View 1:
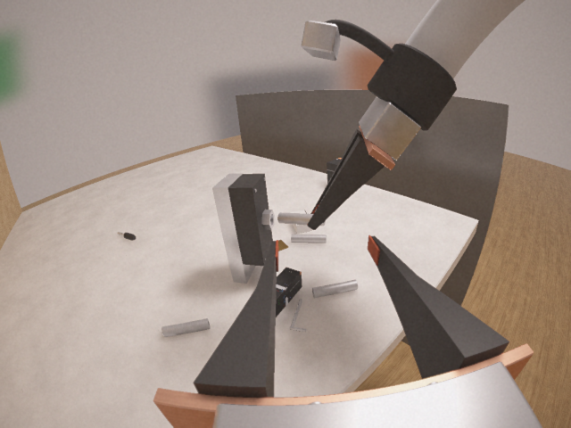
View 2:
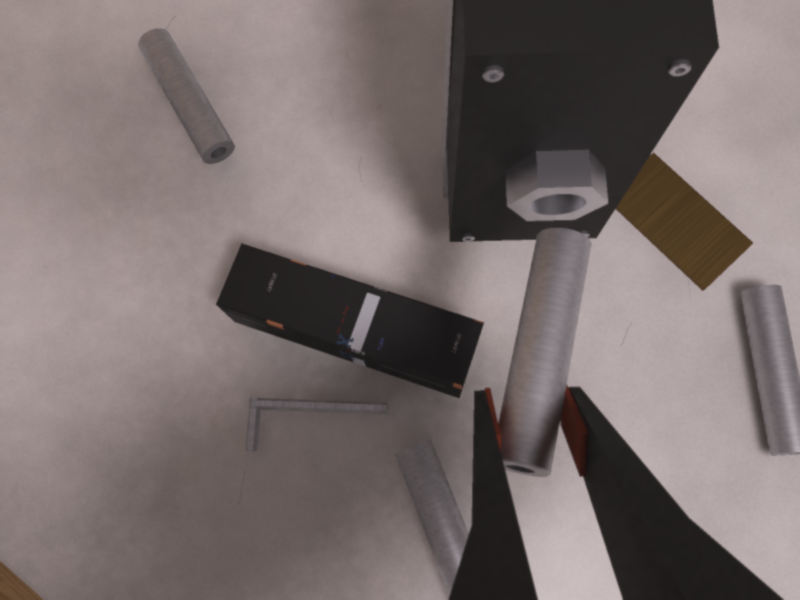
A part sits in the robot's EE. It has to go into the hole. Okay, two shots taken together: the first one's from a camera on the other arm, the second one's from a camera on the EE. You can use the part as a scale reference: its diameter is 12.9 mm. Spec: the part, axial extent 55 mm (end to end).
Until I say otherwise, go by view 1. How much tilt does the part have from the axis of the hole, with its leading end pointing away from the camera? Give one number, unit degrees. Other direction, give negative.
16
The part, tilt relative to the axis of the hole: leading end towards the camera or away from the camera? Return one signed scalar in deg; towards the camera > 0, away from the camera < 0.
-16
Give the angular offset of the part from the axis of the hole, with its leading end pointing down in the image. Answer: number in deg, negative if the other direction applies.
-2
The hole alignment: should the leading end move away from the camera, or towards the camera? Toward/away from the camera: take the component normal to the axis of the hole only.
Away
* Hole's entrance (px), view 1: (272, 219)
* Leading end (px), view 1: (280, 217)
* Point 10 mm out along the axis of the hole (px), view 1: (280, 219)
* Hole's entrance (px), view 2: (557, 204)
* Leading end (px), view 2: (563, 241)
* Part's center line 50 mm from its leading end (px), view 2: (524, 446)
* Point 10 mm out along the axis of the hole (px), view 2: (560, 243)
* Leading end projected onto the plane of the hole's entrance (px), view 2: (560, 200)
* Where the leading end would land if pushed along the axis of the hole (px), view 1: (271, 217)
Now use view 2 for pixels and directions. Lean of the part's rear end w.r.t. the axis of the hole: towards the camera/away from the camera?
Towards
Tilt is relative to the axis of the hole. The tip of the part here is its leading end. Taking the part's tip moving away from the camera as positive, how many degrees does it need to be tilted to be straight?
-9°
